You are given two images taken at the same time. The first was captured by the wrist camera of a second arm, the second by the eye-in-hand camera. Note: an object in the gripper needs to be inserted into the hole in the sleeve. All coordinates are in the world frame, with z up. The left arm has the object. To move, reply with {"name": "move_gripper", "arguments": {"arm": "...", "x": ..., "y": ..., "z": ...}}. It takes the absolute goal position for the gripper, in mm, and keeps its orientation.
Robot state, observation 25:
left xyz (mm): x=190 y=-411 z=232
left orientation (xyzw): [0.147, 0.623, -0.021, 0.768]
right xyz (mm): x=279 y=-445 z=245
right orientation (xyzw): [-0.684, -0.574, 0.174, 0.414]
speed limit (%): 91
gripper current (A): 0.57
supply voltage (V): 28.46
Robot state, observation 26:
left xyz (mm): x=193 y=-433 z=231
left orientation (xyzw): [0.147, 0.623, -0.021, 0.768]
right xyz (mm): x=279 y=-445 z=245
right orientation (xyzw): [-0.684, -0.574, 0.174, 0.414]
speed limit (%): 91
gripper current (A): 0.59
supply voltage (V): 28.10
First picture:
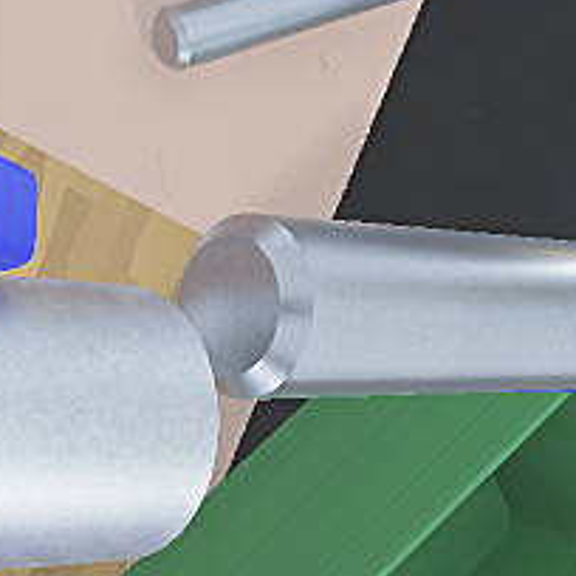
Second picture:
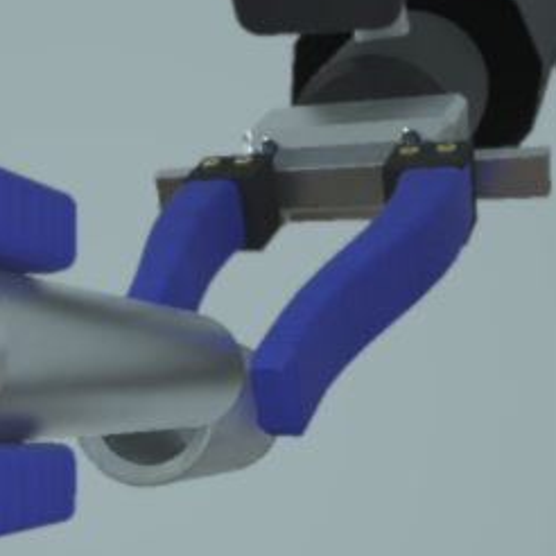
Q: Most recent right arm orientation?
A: [-0.684, -0.574, 0.174, 0.414]
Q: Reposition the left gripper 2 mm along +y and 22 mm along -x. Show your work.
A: Now at x=193 y=-433 z=231
Move by x=-22 y=2 z=0
x: 193 - 22 = 171
y: -433 + 2 = -431
z: 231 + 0 = 231
Answer: {"name": "move_gripper", "arguments": {"arm": "left", "x": 171, "y": -431, "z": 231}}
